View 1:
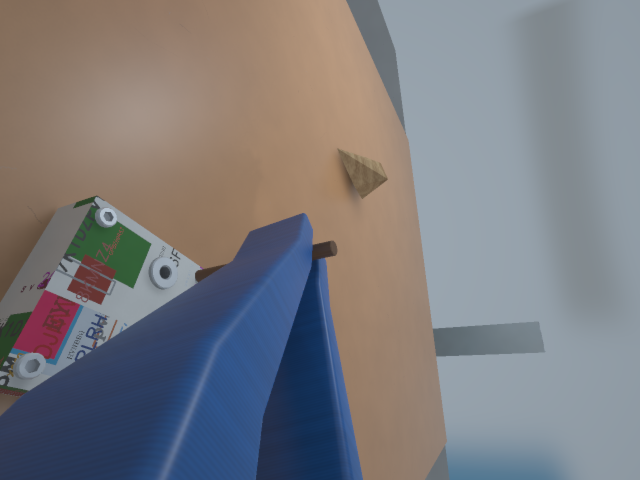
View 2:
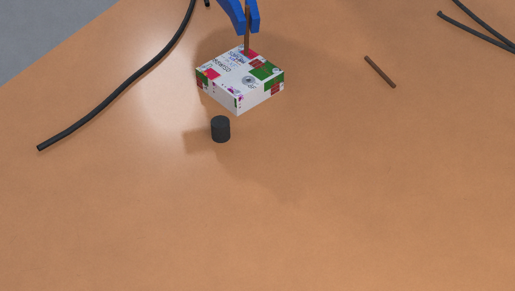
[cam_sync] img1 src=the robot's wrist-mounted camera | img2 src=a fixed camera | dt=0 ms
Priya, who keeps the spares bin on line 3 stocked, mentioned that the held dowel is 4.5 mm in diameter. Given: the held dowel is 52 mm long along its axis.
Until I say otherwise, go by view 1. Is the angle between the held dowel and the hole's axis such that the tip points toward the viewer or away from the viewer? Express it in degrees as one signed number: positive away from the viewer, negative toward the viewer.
+1
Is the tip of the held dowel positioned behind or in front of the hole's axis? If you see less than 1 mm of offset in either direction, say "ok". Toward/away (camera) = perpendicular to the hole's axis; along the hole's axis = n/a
in front
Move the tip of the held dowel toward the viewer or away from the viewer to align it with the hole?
away
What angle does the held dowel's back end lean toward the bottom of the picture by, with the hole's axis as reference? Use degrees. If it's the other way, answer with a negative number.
-2
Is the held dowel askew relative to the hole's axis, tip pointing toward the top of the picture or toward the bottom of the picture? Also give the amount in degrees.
down, 2°
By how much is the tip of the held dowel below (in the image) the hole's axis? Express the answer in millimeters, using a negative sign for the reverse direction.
+4
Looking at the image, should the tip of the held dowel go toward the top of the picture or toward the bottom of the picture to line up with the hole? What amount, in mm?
up, 4 mm
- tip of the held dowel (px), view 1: (199, 276)
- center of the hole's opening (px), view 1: (165, 272)
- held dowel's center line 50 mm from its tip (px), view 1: (328, 249)
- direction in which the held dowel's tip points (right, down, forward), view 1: [-0.89, 0.20, 0.41]
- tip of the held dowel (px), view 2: (246, 54)
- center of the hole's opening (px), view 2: (248, 79)
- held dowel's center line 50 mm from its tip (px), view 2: (247, 7)
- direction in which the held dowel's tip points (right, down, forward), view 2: [-0.03, 0.72, 0.70]
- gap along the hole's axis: 23 mm
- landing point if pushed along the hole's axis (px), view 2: (246, 74)
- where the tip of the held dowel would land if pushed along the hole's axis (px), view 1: (152, 284)
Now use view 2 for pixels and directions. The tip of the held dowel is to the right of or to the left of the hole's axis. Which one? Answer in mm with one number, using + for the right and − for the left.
-2
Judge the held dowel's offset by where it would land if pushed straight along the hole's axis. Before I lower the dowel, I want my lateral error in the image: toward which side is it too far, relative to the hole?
The left.
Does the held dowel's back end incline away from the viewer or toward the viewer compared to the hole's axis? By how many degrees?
away, 1°
